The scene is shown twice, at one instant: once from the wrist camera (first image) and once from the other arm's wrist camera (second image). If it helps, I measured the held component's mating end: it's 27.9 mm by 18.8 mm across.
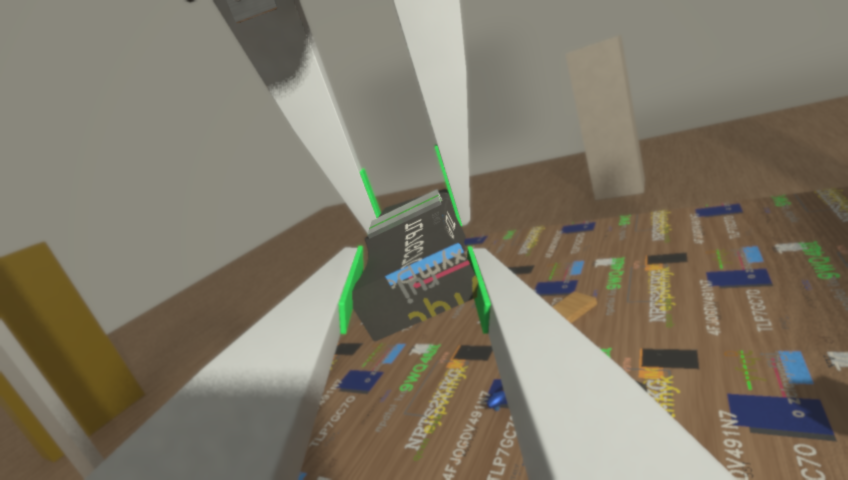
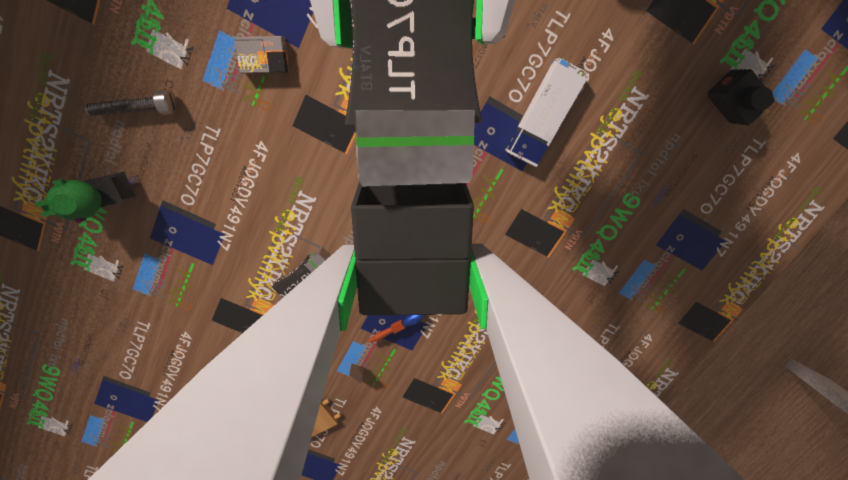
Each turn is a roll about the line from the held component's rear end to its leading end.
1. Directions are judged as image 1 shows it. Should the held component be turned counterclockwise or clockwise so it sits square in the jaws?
clockwise

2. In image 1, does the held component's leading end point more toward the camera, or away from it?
away

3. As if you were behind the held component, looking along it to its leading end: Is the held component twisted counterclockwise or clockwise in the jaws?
counterclockwise

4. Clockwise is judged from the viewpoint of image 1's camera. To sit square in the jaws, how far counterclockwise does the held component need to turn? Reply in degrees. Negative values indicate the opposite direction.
-27

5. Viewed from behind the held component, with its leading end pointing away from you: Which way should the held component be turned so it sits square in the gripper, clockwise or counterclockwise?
clockwise
